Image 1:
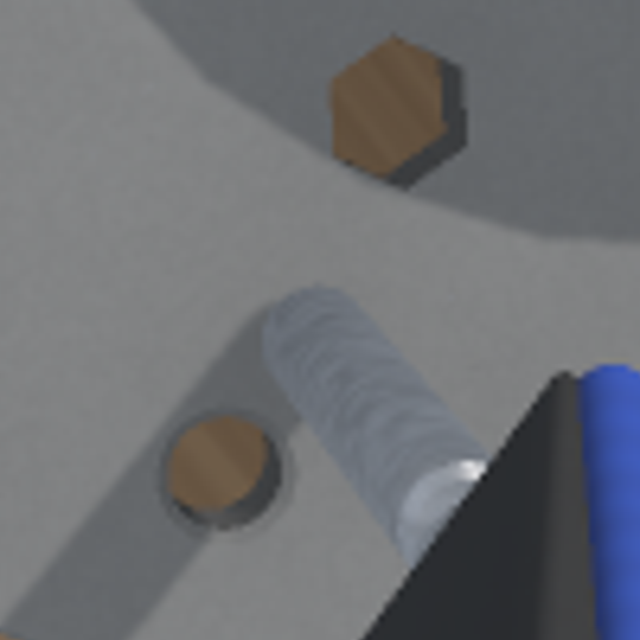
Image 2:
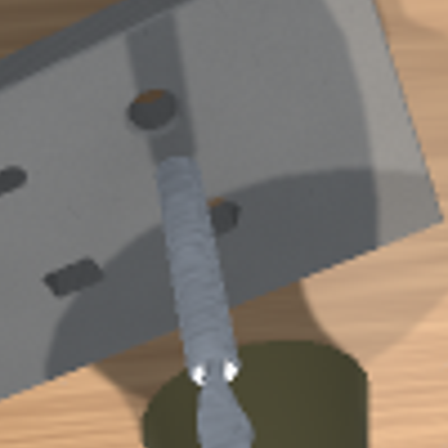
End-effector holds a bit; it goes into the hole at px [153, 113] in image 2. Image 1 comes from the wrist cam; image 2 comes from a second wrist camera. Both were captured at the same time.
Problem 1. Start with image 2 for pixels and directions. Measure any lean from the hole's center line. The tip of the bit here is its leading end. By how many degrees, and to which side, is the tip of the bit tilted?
3° to the right

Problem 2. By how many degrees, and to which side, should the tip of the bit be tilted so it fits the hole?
3° to the left

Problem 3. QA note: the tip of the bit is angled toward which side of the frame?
Right

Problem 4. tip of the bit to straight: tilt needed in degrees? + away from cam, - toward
-3°

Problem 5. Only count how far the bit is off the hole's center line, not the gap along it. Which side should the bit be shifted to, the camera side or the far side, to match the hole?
The camera side, 9 mm.

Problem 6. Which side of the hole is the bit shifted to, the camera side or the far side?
The far side, 9 mm.

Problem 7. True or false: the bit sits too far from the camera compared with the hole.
True

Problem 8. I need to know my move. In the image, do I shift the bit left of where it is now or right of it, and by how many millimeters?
Left of it, 1 mm

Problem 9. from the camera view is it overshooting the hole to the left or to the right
to the right
